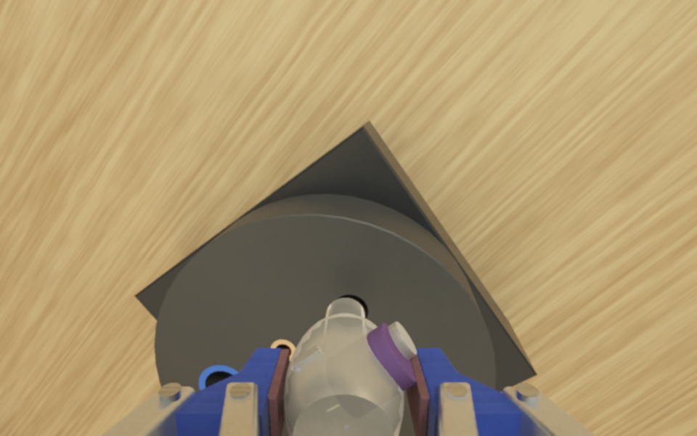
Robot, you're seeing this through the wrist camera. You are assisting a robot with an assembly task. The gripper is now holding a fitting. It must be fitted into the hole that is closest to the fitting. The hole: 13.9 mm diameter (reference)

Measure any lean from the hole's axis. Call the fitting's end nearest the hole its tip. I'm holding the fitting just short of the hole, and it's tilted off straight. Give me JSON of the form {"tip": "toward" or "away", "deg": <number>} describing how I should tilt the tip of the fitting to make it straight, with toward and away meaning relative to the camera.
{"tip": "toward", "deg": 4}
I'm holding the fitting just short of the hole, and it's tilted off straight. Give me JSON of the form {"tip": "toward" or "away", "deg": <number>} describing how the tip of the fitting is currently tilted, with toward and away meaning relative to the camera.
{"tip": "away", "deg": 4}
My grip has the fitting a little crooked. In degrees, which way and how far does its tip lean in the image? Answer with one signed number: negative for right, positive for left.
5°
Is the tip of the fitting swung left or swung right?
It's swung left.
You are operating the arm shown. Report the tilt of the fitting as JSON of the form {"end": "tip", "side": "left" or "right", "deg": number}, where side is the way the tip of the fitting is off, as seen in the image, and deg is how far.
{"end": "tip", "side": "left", "deg": 5}
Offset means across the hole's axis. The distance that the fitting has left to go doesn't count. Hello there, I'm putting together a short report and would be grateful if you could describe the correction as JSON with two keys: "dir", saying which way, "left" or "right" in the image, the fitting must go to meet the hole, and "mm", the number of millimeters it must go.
{"dir": "right", "mm": 1.5}
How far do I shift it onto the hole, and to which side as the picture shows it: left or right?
1.5 mm to the right
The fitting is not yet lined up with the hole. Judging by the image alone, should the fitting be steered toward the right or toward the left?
Toward the right
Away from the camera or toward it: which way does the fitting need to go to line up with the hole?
away
